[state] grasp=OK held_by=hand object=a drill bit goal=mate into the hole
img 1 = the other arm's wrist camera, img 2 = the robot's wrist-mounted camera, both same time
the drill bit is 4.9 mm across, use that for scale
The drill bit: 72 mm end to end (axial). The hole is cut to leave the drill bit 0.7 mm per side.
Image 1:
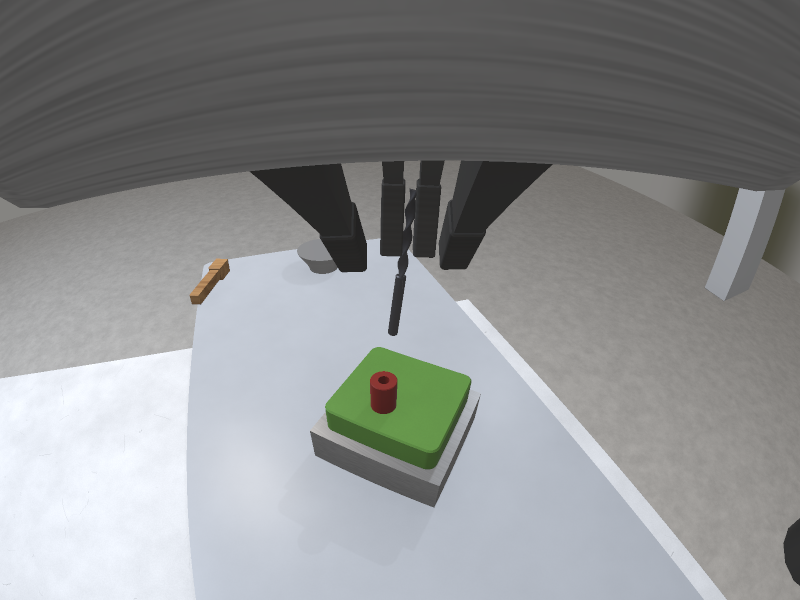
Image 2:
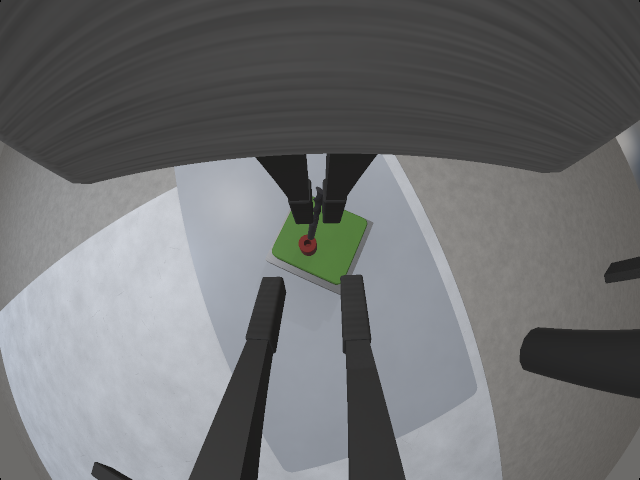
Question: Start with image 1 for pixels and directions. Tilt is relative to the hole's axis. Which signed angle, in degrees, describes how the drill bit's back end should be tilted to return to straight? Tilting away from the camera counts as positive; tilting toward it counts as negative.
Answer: -3°
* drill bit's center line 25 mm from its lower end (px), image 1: [399, 289]
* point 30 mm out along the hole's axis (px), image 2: [305, 235]
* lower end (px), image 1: [392, 333]
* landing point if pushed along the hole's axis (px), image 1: [390, 383]
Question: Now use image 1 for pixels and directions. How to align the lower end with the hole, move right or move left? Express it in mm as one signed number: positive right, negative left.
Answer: -3.9
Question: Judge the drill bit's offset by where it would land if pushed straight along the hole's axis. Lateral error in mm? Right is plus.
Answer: 3.9 mm
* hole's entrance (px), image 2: [307, 243]
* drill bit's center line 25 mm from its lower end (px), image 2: [313, 225]
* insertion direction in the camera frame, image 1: [-0.05, 0.85, 0.53]
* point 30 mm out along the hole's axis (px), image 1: [384, 337]
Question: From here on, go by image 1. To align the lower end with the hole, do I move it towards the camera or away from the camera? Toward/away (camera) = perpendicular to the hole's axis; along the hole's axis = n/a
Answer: away
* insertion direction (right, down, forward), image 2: [0.00, 0.21, 0.98]
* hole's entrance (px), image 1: [383, 380]
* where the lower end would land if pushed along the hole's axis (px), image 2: [312, 246]
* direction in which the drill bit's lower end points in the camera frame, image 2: [-0.09, 0.26, 0.96]
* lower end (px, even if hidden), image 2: [310, 236]
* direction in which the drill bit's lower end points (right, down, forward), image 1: [-0.14, 0.87, 0.48]
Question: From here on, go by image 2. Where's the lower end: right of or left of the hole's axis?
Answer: right
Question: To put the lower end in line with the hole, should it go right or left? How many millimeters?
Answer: 4.0 mm left
